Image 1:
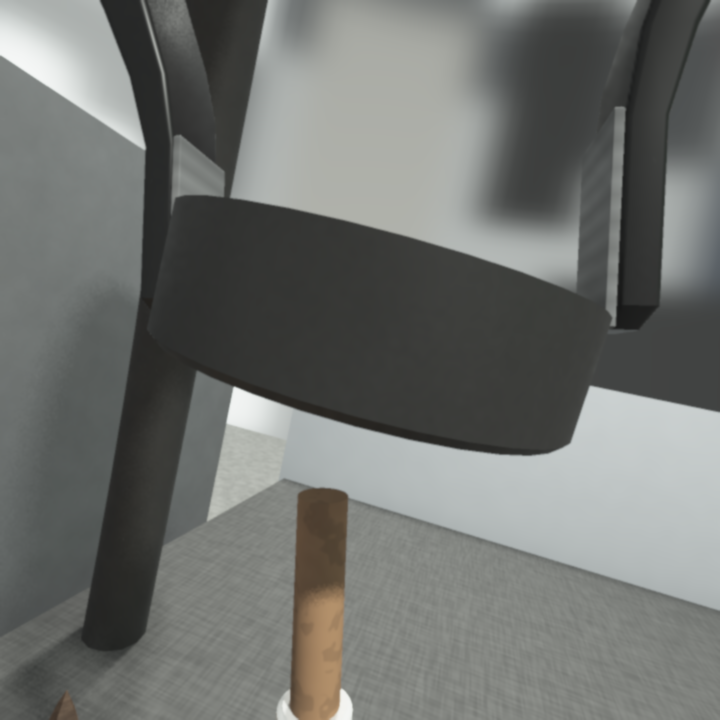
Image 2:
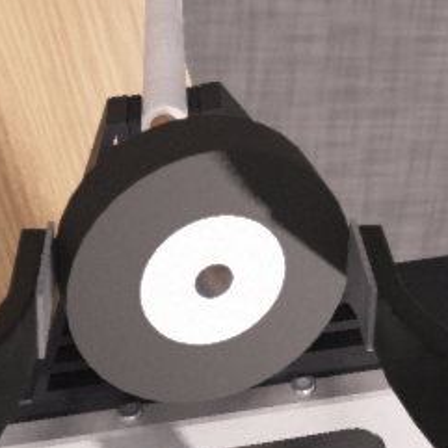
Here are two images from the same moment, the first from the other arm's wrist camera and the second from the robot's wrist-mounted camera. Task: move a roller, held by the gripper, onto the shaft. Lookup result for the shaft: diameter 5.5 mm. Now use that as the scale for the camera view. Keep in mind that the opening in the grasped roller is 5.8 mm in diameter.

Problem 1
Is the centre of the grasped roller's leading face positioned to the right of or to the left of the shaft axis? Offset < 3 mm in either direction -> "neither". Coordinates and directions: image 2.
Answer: right
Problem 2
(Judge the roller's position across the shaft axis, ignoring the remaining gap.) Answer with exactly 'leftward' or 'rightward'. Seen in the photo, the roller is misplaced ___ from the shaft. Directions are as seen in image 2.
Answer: rightward
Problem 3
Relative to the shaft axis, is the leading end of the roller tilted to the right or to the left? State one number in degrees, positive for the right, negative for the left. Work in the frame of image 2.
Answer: -14
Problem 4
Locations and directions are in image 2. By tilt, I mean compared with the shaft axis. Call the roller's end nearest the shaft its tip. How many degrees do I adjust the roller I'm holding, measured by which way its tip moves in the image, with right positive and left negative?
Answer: 14°
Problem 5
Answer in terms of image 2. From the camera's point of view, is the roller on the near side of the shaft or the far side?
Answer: The far side.
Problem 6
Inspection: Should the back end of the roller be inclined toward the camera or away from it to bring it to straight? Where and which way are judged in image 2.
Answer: The back end should be inclined 4° toward the camera.
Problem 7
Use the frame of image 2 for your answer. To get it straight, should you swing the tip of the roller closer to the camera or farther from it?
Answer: farther
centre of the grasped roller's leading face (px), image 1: (359, 377)
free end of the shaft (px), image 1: (323, 495)
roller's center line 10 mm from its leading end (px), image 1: (385, 282)
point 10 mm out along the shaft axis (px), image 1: (326, 402)
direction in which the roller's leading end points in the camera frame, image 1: [-0.26, 0.96, 0.11]
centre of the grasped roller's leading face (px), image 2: (192, 237)
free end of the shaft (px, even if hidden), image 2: (165, 189)
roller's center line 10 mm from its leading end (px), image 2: (211, 276)
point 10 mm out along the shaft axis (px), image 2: (166, 220)
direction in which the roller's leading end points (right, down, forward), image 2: [-0.32, -0.38, 0.87]
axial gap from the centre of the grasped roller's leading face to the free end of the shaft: 13 mm
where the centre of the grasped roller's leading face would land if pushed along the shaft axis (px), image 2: (190, 196)
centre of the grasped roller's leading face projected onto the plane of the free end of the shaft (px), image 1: (354, 502)
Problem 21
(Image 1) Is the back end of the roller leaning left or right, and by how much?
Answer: Right, 13°
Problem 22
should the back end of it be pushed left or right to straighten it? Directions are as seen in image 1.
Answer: left
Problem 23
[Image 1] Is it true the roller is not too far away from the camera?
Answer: Yes
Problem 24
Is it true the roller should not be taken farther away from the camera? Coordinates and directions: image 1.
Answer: No
